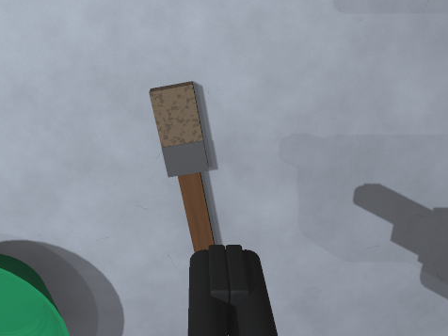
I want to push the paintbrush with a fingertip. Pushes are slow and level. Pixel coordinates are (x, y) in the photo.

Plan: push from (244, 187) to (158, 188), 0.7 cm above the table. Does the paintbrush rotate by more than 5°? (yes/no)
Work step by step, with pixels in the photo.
In the photo, it goes mostly left.
The center of mass is at (189, 176).
The push's line passes below the center of mass.
Pushing left, below the center of mass, turns it clockwise.
Answer: yes
